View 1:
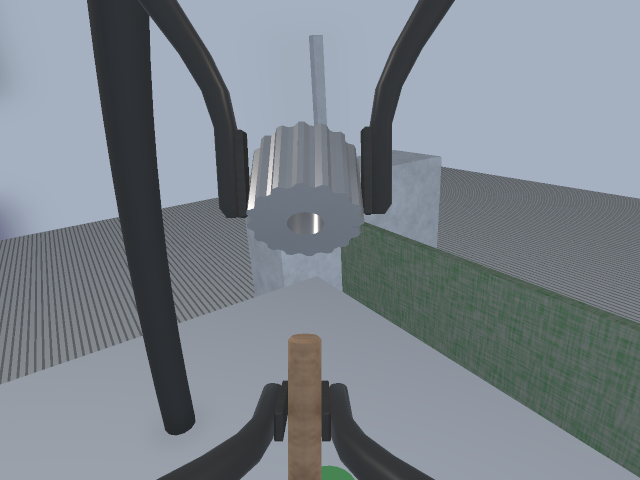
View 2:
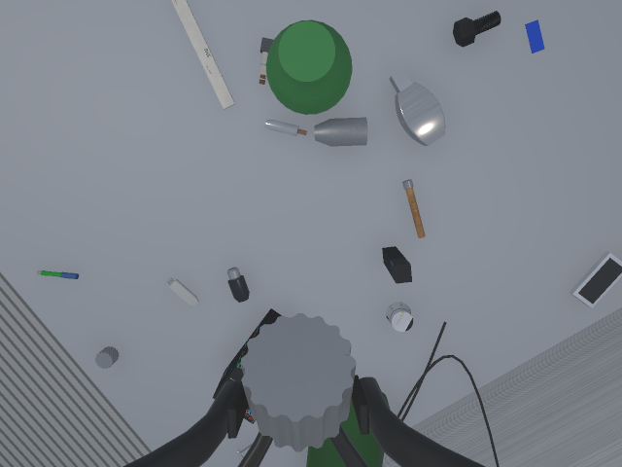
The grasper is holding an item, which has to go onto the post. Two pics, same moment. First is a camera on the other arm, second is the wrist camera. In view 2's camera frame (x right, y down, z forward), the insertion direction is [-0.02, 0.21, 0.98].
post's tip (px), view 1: (304, 336)
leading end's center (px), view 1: (305, 224)
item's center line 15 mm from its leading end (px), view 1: (305, 171)
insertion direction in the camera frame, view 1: [0.00, 1.00, -0.03]
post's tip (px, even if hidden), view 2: (299, 359)
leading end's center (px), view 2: (300, 396)
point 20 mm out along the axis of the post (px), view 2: (298, 368)
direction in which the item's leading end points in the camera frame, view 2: [0.01, 0.72, 0.70]
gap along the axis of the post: 24.1 mm
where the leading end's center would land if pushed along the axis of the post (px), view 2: (300, 380)
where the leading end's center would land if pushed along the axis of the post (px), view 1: (305, 342)

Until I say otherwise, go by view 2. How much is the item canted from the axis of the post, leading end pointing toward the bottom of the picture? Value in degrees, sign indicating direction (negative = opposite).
+34

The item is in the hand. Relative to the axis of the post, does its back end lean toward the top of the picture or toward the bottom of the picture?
up

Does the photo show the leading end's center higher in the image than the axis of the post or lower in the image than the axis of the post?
lower
